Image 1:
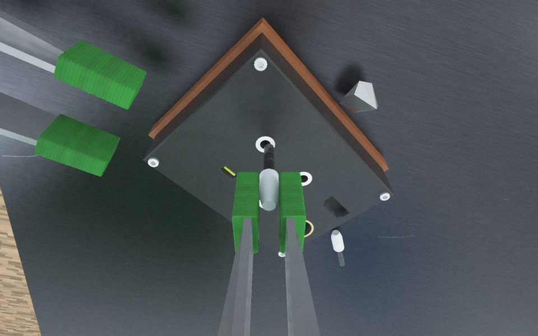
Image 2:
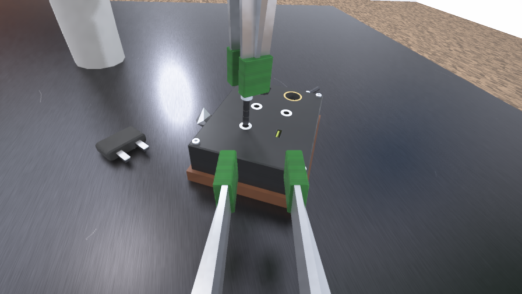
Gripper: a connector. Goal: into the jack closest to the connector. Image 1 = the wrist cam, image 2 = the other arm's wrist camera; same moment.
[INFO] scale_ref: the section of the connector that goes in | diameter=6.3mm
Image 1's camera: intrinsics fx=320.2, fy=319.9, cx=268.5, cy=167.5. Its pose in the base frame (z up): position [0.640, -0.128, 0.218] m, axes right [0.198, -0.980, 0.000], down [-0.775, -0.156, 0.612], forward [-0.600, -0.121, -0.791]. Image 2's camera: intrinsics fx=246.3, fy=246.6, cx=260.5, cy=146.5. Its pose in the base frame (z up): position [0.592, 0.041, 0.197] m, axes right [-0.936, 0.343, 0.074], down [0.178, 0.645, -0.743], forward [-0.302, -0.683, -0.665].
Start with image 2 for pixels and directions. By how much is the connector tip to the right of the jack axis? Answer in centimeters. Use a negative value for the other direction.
0.00
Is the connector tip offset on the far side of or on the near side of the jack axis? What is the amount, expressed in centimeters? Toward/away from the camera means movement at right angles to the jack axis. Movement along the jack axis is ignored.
0.27 cm to the far side
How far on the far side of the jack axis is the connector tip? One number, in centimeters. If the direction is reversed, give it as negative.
0.27
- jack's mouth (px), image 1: [265, 144]
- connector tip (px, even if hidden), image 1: [269, 146]
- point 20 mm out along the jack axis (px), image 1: [265, 163]
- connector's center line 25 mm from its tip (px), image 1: [269, 170]
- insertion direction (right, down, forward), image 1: [0.00, -0.61, 0.79]
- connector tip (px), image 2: [245, 123]
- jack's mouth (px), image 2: [245, 125]
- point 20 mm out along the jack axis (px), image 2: [246, 108]
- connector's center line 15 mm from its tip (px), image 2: [246, 111]
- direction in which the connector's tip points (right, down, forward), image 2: [-0.07, 0.74, 0.67]
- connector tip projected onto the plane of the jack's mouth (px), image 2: [245, 124]
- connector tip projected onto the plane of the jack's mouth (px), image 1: [269, 146]
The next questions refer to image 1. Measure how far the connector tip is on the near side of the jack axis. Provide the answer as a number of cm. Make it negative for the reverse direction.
-0.14
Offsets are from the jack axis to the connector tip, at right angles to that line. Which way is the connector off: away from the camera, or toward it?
away
